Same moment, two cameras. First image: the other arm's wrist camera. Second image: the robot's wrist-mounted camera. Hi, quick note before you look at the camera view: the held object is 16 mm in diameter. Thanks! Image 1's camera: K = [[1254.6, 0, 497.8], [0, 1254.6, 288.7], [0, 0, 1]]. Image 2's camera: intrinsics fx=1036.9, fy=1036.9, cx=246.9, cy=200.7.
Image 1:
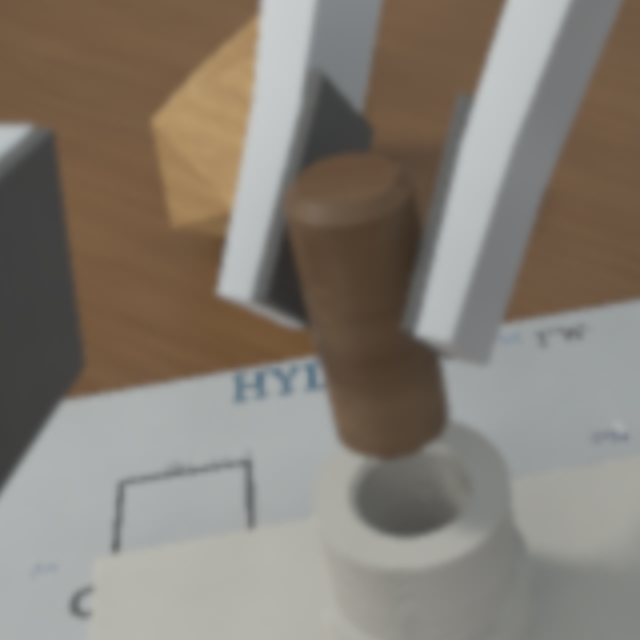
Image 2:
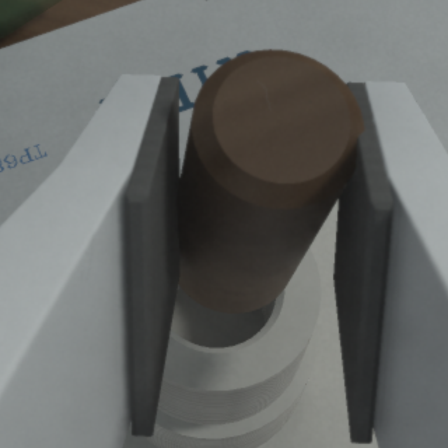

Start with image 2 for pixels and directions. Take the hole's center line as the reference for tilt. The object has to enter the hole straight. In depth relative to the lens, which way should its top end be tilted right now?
Away from the lens
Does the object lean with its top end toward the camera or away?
toward
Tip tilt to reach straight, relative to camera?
4.2° toward the camera.
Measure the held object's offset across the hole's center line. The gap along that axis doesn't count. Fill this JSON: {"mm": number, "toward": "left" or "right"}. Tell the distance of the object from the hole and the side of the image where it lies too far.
{"mm": 1.3, "toward": "right"}
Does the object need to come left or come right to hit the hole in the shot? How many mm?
Left, 1.3 mm
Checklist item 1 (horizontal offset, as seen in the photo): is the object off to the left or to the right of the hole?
Right
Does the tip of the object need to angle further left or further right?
Further right
